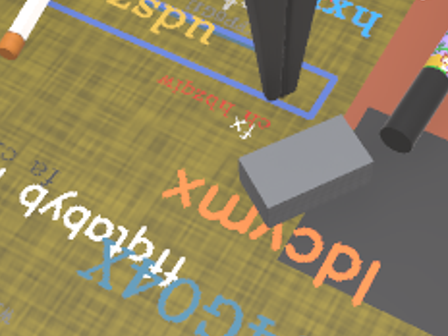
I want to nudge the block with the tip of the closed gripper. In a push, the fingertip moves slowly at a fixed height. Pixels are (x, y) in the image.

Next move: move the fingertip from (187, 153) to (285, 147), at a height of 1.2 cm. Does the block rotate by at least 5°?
No
